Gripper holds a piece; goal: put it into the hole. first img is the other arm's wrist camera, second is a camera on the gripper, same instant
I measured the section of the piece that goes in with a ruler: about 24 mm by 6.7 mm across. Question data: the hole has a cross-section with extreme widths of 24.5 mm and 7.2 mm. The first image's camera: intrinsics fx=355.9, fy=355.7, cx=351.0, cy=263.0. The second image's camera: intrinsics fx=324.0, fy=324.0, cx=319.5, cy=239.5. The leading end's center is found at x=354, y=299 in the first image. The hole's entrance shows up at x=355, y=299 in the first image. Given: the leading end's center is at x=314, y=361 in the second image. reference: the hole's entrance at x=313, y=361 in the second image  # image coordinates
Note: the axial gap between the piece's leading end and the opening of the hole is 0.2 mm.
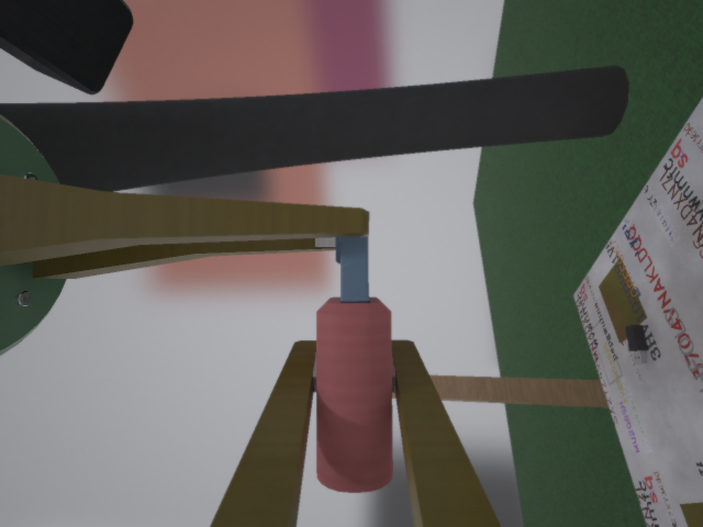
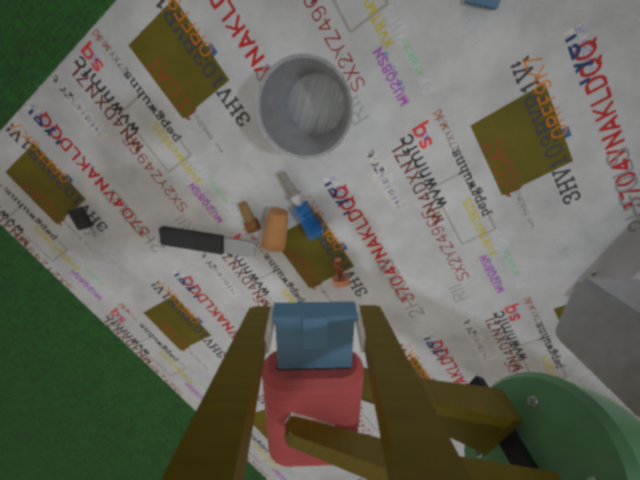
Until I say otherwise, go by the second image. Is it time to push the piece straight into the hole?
Yes. It's lined up and straight, so push it straight in.
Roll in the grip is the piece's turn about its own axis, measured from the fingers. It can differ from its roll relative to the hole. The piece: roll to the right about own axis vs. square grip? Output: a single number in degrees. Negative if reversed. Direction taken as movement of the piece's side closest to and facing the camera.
1
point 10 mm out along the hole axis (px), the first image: x=354, y=262
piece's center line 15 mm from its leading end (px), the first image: x=354, y=243
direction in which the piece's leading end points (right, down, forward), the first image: [0.01, 1.00, -0.04]
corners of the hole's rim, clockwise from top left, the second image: x=277, y=353, x=349, y=352, x=351, y=368, x=276, y=370
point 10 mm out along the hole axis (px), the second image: x=314, y=337
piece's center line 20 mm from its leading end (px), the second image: x=314, y=312
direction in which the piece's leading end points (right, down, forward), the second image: [-0.01, 0.91, 0.42]
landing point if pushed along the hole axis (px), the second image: x=314, y=361
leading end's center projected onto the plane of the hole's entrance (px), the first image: x=354, y=299
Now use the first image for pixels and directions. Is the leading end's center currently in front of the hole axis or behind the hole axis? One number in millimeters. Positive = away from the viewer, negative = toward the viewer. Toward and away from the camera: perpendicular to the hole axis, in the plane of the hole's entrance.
-0.2
